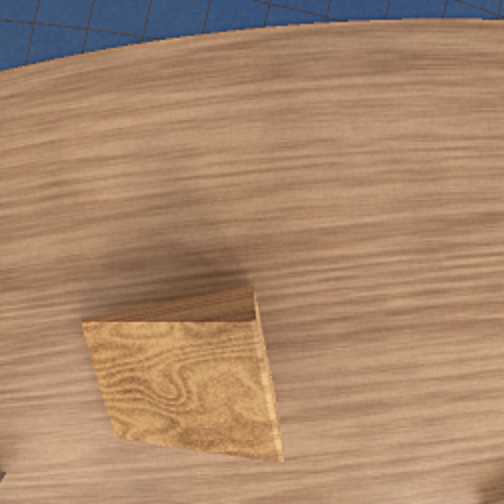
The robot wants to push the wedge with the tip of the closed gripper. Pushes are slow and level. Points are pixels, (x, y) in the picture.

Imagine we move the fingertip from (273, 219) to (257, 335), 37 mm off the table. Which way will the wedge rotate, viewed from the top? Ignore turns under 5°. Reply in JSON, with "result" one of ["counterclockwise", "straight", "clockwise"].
{"result": "clockwise"}
